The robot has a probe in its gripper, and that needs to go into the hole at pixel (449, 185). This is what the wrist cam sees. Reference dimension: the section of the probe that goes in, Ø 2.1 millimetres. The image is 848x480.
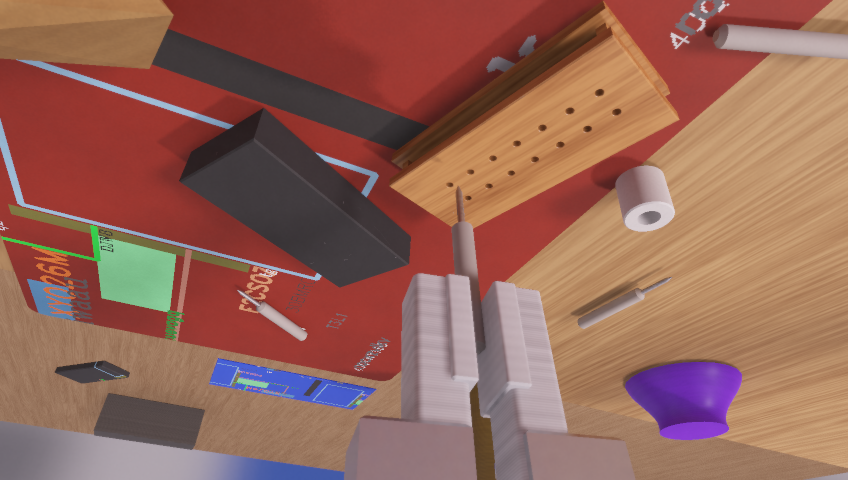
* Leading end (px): (458, 185)
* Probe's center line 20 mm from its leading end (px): (462, 232)
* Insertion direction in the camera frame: [0.04, -0.81, 0.58]
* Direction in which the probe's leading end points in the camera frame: [-0.02, -0.75, 0.67]
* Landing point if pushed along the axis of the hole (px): (458, 167)
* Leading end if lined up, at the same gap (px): (449, 203)
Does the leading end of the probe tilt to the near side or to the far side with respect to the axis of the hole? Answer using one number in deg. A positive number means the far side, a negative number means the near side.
6
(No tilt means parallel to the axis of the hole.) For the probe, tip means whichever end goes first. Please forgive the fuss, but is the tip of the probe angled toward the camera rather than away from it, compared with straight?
No
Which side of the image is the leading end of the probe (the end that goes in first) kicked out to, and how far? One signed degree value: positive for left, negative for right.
4°
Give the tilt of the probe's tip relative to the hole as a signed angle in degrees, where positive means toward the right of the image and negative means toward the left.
-4°
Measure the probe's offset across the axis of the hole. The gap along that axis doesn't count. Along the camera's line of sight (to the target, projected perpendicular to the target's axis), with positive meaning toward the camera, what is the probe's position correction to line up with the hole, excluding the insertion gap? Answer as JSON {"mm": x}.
{"mm": -8.5}
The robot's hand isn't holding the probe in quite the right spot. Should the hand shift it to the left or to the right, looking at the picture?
It should shift it to the left.
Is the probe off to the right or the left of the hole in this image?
The right
